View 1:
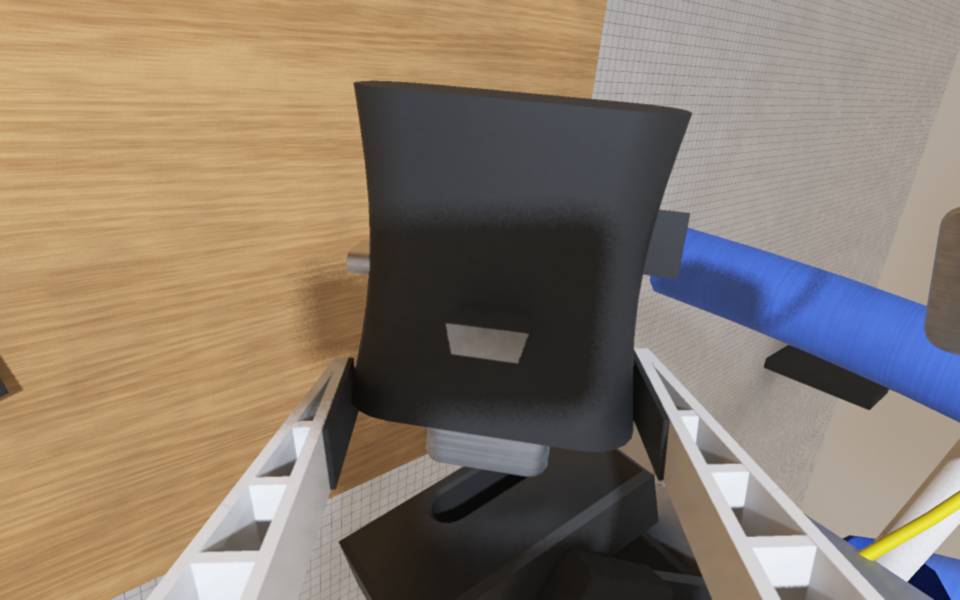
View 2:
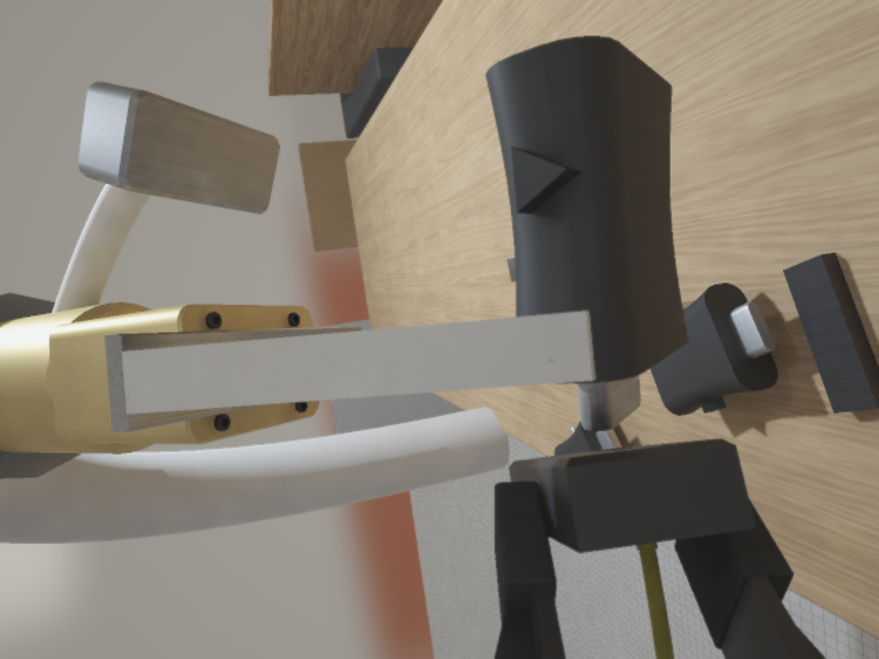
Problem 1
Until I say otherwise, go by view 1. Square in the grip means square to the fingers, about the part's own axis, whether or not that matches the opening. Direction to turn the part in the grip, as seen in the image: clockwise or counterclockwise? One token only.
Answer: counterclockwise
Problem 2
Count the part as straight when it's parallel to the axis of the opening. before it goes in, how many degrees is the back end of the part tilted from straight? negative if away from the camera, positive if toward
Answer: -7.0°
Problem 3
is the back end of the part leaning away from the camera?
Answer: yes
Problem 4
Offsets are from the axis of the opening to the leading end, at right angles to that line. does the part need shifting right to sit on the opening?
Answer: no
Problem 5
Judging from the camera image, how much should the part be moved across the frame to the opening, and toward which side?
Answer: 0.7 mm toward the left
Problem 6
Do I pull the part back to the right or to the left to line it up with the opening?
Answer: left
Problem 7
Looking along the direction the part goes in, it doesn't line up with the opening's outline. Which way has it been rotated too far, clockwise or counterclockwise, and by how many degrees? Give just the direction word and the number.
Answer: clockwise 40.6
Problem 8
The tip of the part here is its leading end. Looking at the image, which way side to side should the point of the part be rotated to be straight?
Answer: Right
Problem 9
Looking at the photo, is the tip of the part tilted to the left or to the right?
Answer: To the left.
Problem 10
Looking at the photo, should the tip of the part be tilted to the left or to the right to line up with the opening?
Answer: To the right.
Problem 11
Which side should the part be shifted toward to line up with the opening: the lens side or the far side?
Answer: the far side
